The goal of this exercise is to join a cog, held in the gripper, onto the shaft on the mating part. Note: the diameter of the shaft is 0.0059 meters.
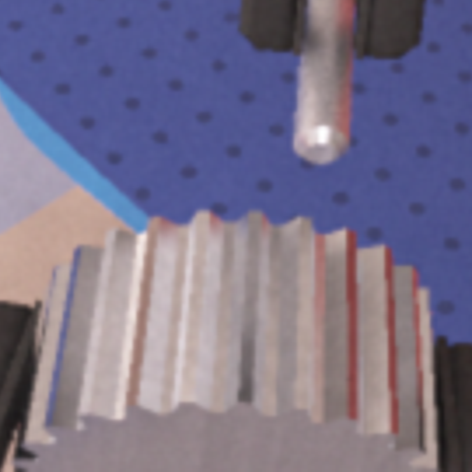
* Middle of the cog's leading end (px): (236, 318)
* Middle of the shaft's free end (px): (321, 153)
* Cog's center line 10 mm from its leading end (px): (230, 408)
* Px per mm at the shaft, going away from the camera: 5.8
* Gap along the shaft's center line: 22.1 mm
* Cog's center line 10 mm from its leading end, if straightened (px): (225, 407)
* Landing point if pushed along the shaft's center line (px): (257, 146)
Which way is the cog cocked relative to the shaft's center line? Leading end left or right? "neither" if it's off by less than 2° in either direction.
Left
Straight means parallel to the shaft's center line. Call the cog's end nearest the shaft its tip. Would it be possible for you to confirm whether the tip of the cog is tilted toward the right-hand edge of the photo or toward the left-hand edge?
It is tilted toward the left-hand edge.
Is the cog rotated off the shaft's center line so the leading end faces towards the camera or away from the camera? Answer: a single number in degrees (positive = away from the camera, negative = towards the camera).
0
